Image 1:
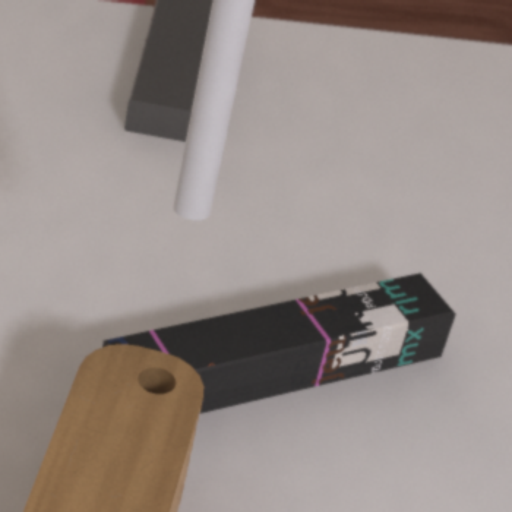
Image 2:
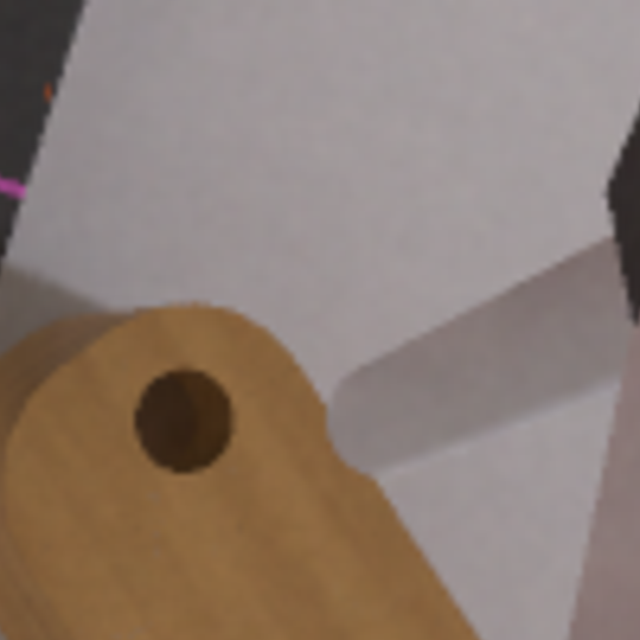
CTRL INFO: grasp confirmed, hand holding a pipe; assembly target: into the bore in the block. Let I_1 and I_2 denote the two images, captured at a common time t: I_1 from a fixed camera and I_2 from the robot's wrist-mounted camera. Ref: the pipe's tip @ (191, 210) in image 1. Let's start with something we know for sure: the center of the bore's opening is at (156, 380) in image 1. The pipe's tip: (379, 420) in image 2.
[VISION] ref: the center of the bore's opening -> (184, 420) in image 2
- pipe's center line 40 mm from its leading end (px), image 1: (229, 22)
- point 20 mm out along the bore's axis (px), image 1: (169, 311)
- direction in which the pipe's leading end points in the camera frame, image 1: [-0.12, 0.82, 0.56]
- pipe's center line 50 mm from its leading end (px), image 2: (610, 316)
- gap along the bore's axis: 47 mm
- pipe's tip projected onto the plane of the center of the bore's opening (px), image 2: (191, 417)
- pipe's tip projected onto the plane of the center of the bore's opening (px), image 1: (159, 381)

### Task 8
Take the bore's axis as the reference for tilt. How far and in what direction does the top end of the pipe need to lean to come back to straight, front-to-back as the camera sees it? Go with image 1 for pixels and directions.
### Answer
8° toward the camera
